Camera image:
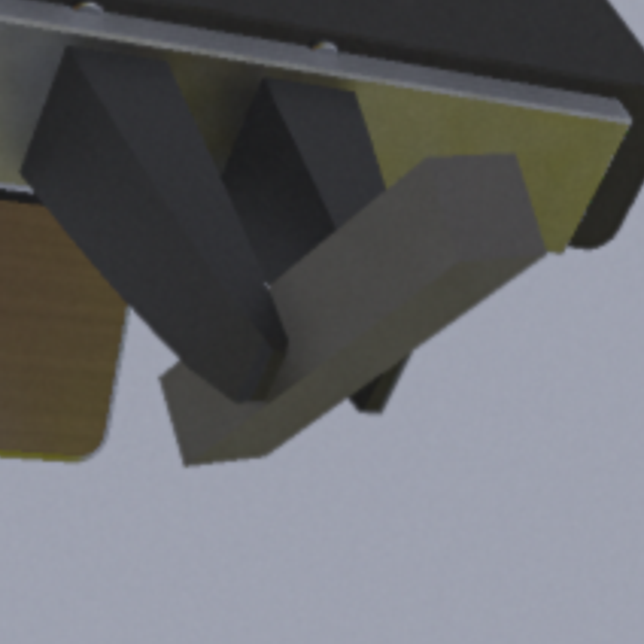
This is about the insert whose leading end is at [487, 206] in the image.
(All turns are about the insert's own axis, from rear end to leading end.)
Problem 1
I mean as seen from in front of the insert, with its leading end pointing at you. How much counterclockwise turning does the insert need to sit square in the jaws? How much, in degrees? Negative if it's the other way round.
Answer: -10
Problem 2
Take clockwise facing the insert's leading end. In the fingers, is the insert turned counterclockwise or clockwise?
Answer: Counterclockwise
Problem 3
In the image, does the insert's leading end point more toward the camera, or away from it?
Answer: Toward
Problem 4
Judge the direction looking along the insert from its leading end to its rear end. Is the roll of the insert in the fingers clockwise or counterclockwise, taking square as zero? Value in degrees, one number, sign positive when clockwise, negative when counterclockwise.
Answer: -10
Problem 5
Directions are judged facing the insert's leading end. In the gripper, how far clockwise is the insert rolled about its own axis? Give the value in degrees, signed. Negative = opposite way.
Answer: -10
